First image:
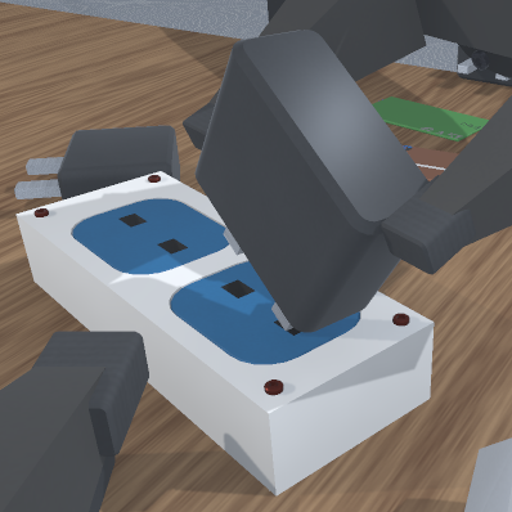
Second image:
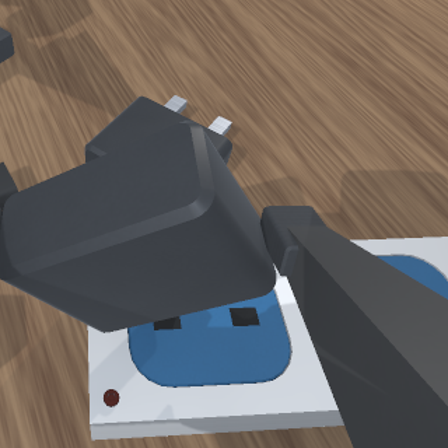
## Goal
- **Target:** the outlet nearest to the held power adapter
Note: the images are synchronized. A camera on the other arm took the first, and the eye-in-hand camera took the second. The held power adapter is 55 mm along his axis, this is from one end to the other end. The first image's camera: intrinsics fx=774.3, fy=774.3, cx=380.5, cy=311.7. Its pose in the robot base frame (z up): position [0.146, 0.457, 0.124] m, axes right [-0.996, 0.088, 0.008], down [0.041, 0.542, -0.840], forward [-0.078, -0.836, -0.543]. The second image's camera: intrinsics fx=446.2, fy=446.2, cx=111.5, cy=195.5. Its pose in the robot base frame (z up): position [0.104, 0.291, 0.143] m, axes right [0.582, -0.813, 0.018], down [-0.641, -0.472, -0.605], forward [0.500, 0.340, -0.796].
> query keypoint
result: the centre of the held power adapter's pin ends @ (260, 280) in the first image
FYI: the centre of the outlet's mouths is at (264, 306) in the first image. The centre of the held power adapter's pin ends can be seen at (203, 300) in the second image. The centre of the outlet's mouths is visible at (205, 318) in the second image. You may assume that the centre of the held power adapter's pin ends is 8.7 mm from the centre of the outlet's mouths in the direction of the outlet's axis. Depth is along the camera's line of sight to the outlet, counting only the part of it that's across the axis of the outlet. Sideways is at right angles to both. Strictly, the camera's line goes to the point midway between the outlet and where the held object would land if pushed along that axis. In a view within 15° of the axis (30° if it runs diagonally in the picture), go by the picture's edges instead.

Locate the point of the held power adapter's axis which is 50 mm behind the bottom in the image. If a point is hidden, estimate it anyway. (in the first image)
(330, 138)
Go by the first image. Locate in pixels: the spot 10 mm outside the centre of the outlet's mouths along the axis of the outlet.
(261, 270)
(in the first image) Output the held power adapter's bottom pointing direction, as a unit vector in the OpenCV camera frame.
[-0.38, 0.49, 0.79]
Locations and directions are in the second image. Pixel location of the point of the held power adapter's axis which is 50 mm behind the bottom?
(102, 211)
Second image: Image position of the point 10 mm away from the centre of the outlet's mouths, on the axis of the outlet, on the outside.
(212, 303)
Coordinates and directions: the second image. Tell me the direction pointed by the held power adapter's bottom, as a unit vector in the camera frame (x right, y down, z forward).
[0.53, 0.49, 0.69]
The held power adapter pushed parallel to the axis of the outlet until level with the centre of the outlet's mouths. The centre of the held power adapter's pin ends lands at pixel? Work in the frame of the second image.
(198, 313)
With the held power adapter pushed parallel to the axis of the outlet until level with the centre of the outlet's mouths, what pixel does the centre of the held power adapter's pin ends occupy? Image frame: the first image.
(263, 311)
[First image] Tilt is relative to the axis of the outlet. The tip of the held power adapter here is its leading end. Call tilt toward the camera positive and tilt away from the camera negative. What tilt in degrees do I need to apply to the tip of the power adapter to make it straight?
+28°
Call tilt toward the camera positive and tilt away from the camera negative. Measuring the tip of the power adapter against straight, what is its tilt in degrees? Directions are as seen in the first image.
-28°
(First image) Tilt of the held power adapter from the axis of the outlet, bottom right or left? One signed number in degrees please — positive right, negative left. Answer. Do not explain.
-17
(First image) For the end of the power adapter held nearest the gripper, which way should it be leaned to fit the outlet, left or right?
left
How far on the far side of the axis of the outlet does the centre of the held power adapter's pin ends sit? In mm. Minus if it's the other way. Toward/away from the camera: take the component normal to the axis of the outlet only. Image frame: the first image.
-2.4
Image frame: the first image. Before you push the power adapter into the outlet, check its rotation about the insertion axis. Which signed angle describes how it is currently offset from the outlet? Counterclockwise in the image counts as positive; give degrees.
-2°
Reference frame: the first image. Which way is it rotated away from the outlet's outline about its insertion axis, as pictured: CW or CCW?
CW
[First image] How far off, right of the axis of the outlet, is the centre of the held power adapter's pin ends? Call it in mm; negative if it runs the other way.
-0.4
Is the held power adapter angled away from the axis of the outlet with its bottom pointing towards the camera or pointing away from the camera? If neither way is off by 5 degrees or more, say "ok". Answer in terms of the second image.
Away
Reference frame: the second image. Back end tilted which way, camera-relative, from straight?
Toward the camera.
